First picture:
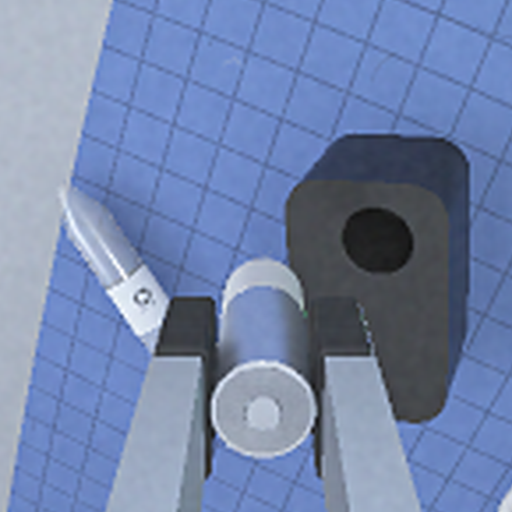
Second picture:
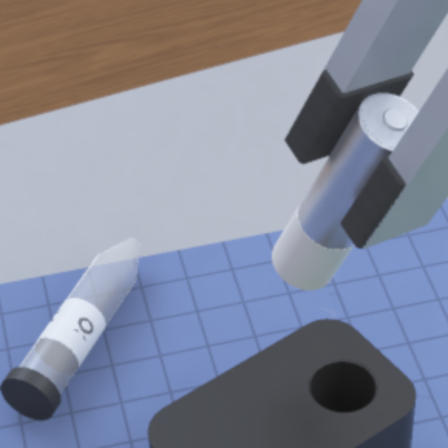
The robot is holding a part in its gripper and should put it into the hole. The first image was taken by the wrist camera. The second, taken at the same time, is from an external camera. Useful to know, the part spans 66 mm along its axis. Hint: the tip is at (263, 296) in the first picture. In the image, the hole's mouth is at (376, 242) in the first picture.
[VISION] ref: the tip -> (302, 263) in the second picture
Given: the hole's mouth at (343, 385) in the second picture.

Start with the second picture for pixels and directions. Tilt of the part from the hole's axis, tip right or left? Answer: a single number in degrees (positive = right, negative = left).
-20

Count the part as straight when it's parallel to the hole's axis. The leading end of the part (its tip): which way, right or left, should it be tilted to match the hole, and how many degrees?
Right, 20°

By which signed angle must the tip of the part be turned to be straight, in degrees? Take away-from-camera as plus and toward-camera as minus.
-9°

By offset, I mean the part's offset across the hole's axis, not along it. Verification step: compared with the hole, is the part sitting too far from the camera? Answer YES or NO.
YES

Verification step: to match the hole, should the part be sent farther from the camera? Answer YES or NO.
NO
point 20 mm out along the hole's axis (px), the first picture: (358, 275)
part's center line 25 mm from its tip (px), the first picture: (263, 332)
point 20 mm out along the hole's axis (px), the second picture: (345, 339)
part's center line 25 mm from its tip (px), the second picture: (334, 213)
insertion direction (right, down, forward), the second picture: [0.02, 0.71, 0.70]
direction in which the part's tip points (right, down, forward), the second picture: [-0.32, 0.54, 0.78]
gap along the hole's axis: 34.5 mm
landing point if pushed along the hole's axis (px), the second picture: (301, 345)
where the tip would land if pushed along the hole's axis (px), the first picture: (305, 237)

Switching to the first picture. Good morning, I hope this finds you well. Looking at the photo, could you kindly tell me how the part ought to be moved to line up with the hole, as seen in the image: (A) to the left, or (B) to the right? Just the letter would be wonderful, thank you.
B

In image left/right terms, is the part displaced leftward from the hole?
Yes
